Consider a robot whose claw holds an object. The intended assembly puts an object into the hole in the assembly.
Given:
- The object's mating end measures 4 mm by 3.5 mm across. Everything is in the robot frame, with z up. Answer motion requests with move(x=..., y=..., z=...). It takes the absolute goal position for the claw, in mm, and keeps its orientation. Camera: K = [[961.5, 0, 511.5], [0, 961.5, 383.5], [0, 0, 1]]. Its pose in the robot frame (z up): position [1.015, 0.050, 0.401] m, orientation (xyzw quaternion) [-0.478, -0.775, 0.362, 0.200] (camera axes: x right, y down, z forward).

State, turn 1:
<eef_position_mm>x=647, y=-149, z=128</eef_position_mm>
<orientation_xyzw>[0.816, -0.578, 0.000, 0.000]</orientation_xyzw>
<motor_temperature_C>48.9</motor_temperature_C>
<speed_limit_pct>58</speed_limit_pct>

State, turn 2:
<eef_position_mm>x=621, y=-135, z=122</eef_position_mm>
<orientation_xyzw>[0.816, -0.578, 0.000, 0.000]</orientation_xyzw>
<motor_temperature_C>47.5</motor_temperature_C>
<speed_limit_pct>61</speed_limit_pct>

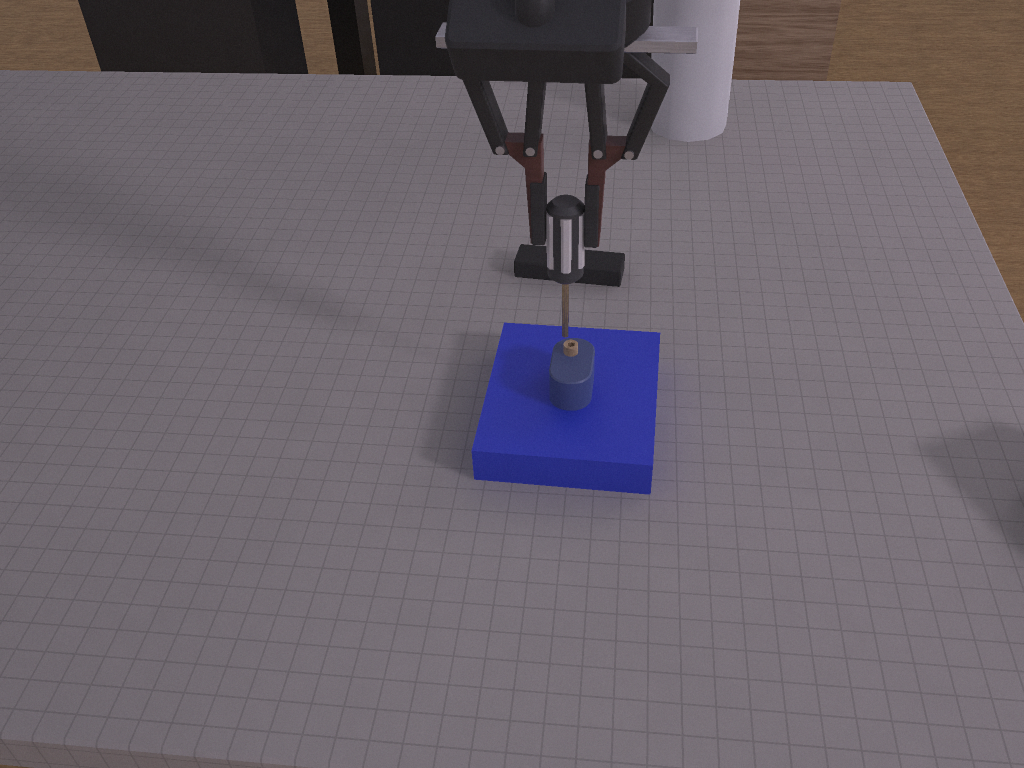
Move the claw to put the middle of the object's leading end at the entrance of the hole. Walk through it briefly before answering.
Now at x=621, y=-135, z=122
Move by x=-2, y=3, z=-6
x: 621 - 2 = 619
y: -135 + 3 = -132
z: 122 - 6 = 116
=> move(x=619, y=-132, z=116)
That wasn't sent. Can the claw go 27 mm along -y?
move(x=621, y=-162, z=122)
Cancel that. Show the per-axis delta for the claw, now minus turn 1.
x=-26, y=14, z=-6
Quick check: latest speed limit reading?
61%
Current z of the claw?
122
